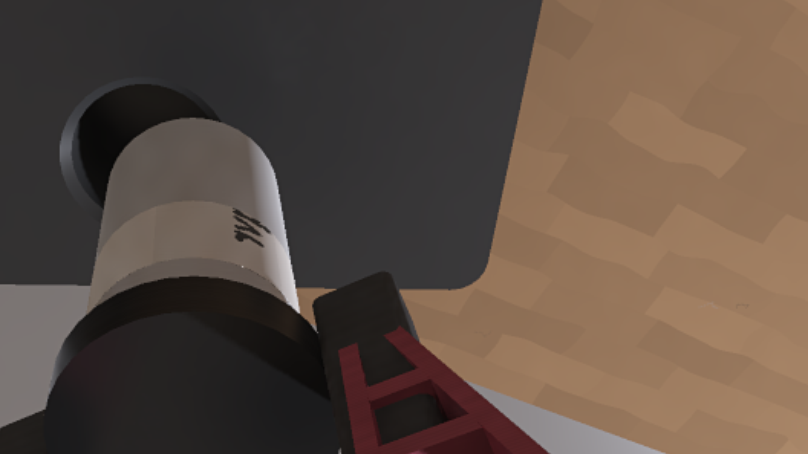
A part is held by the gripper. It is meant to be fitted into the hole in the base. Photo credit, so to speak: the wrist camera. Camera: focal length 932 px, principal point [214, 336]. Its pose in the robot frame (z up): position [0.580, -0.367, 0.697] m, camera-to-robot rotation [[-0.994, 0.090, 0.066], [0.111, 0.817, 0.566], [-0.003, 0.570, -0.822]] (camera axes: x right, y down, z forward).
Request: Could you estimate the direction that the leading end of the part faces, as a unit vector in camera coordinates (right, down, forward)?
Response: [-0.02, -0.57, 0.82]
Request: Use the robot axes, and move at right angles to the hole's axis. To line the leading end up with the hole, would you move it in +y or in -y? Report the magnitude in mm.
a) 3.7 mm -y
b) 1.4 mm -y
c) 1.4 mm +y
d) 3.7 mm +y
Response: d
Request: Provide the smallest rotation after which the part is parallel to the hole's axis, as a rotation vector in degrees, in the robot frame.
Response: [0, 1, 0]
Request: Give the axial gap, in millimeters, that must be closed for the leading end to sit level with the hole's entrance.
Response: 25.1 mm
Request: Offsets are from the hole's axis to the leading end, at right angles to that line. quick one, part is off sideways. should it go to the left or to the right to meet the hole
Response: to the left
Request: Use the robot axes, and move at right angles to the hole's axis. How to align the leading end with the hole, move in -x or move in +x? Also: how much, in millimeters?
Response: 10.2 mm +x
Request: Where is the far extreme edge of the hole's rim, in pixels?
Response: [139, 227]
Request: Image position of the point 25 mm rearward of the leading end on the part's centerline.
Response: [193, 273]
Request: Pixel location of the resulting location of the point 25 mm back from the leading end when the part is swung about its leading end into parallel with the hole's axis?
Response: [189, 272]
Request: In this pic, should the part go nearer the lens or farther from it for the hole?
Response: Farther
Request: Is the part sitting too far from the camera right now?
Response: No
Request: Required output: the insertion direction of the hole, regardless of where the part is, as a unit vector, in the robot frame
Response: [0.00, 0.00, -1.00]
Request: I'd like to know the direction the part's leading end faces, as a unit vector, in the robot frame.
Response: [0.02, -0.01, -1.00]
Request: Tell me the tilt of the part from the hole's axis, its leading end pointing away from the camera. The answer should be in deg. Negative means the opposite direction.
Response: -0.1
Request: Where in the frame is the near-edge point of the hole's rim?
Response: [152, 88]
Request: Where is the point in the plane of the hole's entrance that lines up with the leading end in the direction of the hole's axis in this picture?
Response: [195, 137]
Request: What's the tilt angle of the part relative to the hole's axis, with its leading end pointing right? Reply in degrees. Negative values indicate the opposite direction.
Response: -1.4
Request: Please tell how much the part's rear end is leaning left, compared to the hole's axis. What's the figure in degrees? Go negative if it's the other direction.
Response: -1.4
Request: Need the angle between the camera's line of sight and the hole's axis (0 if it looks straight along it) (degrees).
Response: 24.5
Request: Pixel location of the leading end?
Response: [192, 196]
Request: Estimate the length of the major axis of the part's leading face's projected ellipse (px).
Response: 152
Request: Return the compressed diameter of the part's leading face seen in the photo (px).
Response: 137
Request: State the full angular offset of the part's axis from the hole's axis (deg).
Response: 1.4
